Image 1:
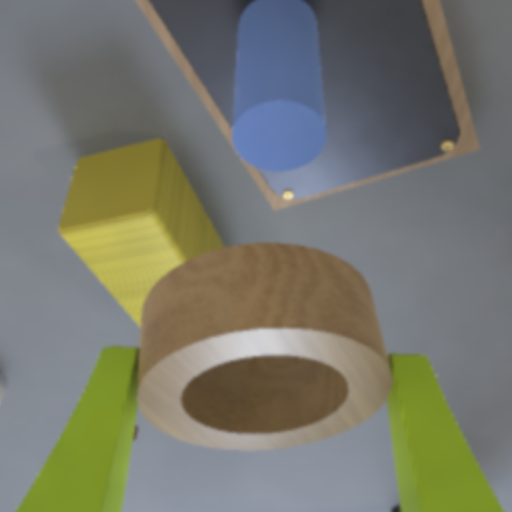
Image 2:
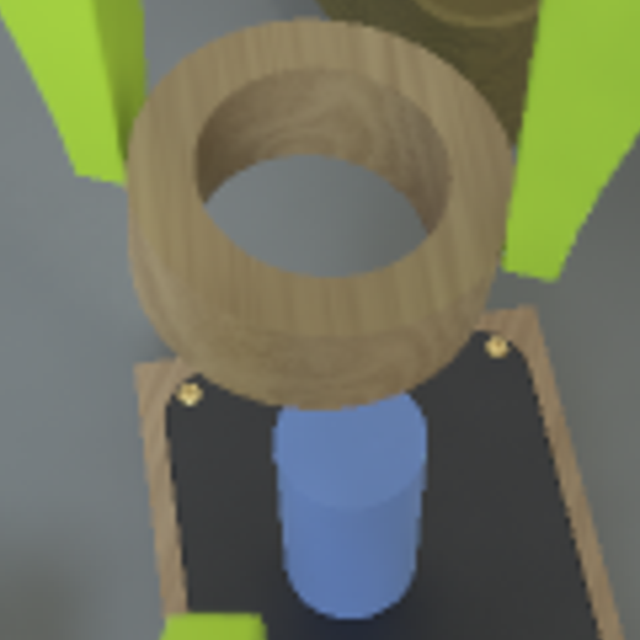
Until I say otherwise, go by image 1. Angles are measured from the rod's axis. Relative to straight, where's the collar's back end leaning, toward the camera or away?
It's leaning toward the camera.
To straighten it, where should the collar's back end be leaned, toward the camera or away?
It should be leaned away from the camera.
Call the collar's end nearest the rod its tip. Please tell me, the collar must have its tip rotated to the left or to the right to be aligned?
To the right.
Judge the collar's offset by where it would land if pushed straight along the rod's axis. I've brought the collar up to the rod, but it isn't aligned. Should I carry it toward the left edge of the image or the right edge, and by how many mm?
The right edge, 4.9 mm
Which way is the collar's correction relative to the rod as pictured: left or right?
Right
